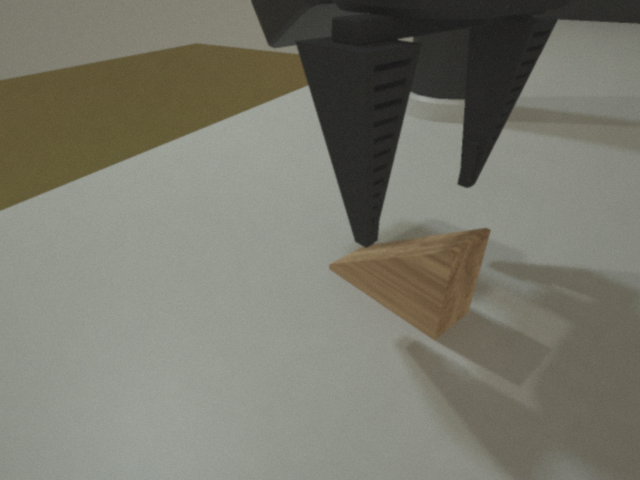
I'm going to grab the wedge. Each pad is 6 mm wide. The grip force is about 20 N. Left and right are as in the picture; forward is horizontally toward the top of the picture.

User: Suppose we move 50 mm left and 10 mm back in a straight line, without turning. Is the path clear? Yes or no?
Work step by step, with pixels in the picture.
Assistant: Path of the gripper's tip: (421, 209) to (303, 221)
Height above the table: 38 mm to 38 mm
Nothing is in the way.
Answer: Yes
